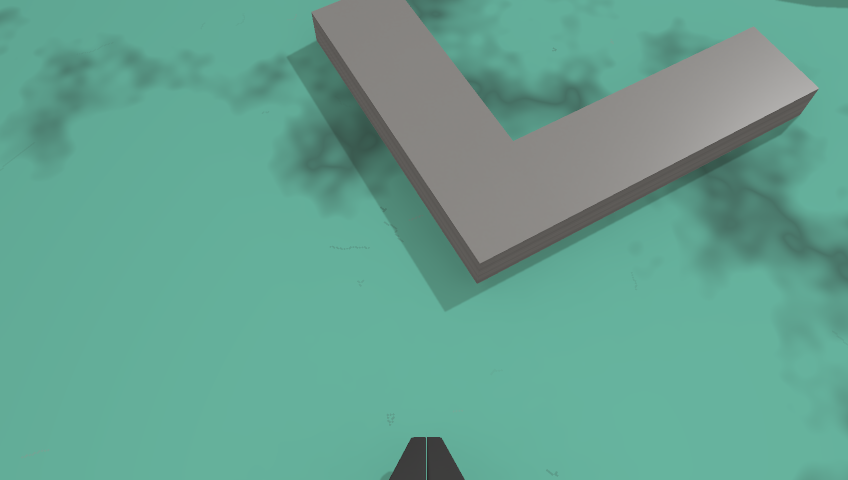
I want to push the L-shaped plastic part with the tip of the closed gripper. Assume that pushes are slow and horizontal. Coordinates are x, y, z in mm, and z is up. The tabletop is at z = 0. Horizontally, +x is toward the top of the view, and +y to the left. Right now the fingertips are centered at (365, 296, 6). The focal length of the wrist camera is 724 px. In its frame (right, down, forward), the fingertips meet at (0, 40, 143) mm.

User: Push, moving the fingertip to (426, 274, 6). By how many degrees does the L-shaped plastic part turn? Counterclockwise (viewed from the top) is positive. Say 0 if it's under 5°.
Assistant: 0

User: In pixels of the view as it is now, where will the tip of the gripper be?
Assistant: (517, 182)

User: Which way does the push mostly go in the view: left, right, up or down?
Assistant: up
